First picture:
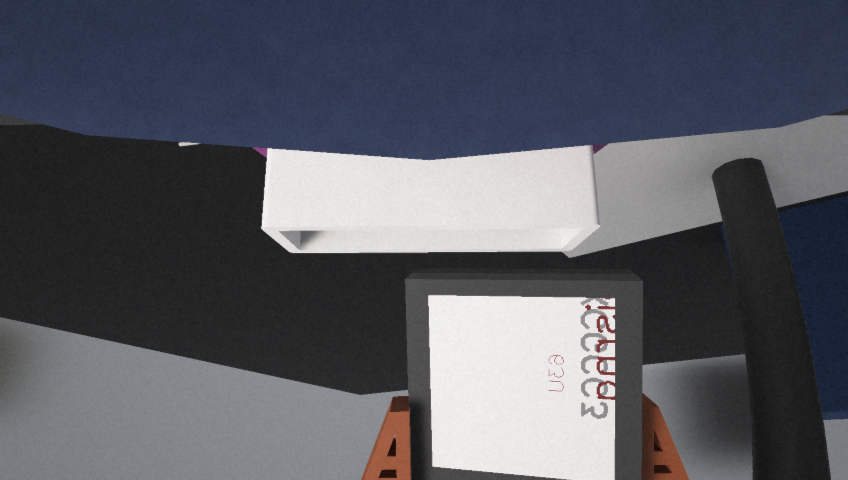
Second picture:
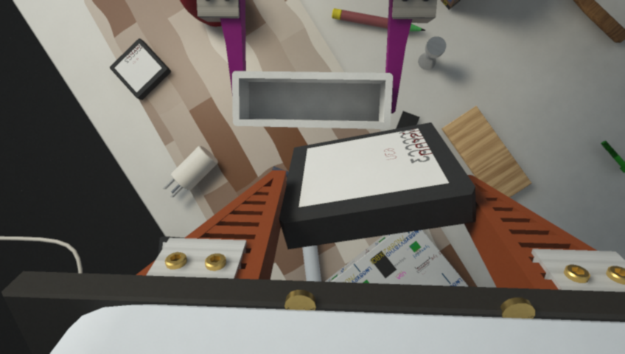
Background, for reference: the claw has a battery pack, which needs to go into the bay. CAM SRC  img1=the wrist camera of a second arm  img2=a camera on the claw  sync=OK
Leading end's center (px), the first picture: [518, 271]
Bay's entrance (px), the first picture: [430, 240]
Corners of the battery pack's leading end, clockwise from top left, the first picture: [411, 272], [419, 268], [628, 269], [635, 273]
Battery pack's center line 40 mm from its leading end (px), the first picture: [520, 439]
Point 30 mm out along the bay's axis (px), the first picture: [431, 397]
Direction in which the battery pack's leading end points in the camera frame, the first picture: [-0.02, -1.00, -0.07]
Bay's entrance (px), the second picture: [311, 100]
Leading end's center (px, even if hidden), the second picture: [363, 147]
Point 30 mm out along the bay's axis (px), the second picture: [304, 96]
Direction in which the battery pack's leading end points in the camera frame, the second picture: [0.05, -0.46, 0.89]
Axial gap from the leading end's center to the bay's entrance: 3 mm
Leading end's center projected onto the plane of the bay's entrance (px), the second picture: [362, 146]
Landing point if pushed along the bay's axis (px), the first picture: [517, 258]
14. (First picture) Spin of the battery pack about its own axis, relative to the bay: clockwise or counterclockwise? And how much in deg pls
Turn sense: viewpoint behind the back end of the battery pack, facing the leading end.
Counterclockwise, 12°
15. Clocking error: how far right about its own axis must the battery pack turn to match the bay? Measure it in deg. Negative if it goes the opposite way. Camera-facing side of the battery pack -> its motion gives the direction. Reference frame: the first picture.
+12
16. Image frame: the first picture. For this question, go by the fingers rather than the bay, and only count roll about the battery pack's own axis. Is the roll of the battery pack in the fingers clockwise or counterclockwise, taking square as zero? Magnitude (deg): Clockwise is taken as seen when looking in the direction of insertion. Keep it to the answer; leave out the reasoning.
Counterclockwise, 12°
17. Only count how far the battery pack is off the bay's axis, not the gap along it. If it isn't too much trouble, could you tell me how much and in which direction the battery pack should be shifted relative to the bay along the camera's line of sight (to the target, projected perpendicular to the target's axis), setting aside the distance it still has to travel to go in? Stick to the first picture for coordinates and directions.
19 mm toward the camera
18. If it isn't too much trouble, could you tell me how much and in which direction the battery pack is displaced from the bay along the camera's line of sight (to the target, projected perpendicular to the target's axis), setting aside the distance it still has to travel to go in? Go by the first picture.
19 mm away from the camera
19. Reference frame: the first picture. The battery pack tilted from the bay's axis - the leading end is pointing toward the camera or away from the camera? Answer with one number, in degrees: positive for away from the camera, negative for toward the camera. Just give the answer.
-18
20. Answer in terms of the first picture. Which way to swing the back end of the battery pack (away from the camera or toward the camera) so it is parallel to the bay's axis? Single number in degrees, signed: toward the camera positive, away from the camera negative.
+18
